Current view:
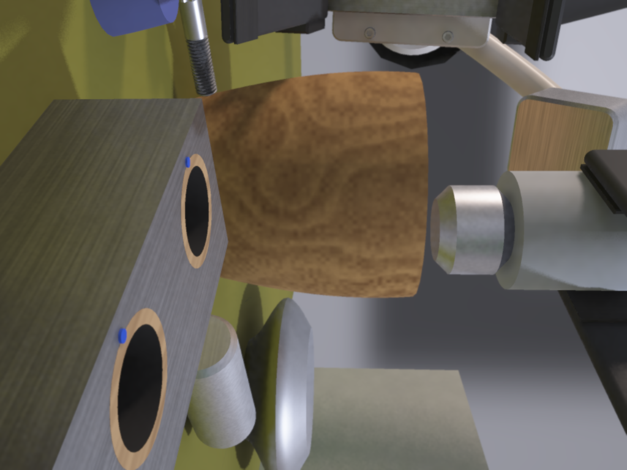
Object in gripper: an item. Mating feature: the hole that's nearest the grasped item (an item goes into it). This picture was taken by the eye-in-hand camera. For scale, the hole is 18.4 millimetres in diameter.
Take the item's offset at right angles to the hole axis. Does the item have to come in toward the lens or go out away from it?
in
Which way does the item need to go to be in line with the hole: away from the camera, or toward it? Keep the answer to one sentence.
It needs to go toward the camera.
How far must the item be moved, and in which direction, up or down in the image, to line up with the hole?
3 mm up
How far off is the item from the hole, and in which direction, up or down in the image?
3 mm down
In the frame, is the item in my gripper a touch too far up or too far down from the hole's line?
down
